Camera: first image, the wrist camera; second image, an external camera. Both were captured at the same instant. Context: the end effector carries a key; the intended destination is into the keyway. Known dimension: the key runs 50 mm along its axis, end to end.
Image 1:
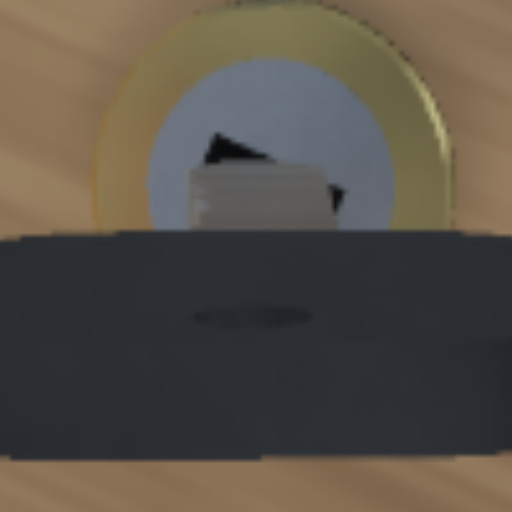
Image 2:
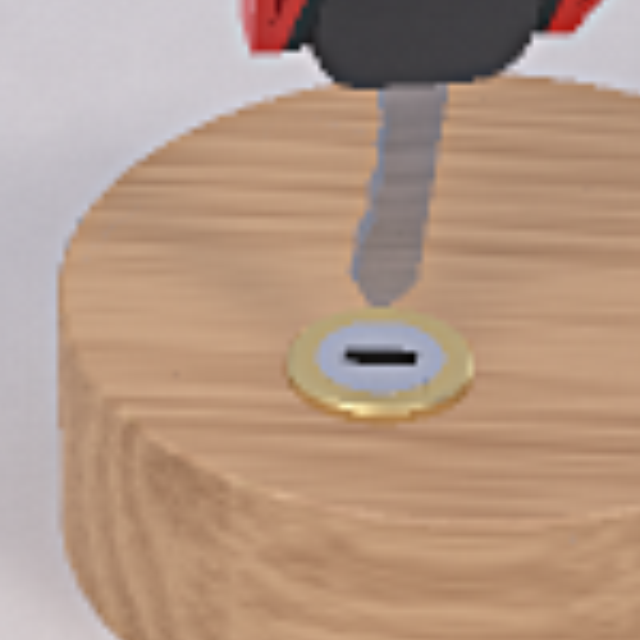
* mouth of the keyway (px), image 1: x=270, y=186
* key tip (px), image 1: x=252, y=185
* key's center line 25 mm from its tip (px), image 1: x=252, y=266
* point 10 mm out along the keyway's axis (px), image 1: x=248, y=205
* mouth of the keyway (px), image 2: x=380, y=357
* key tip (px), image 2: x=377, y=300
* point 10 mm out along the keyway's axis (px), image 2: x=381, y=275
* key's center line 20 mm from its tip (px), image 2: x=403, y=135
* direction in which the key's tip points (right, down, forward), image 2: [-0.12, 0.85, 0.51]
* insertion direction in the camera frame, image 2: [0.00, 0.86, 0.52]
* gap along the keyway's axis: 6.5 mm
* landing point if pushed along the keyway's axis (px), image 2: x=376, y=354
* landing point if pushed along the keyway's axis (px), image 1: x=266, y=173

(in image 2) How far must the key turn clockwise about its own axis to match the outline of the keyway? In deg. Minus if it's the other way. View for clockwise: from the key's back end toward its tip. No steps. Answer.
23

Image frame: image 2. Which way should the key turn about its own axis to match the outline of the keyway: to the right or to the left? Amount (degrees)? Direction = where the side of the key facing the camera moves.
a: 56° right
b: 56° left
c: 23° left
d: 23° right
c

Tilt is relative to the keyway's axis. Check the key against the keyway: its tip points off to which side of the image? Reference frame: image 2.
Left

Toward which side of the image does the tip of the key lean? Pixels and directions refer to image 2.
Left

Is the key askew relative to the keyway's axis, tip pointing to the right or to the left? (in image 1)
left

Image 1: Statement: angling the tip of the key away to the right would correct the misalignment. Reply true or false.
true
